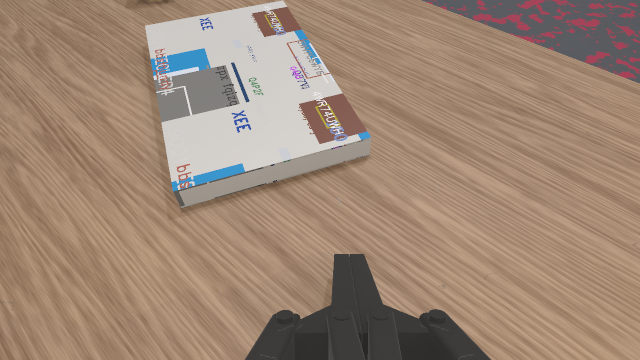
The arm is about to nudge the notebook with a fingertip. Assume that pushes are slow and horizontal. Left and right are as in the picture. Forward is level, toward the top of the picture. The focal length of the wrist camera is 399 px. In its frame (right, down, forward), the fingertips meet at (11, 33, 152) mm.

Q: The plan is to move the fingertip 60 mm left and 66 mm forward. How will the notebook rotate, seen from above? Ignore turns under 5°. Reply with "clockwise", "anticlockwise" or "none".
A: clockwise

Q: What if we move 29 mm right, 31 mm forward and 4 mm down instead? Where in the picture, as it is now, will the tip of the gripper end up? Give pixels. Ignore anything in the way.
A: (411, 205)
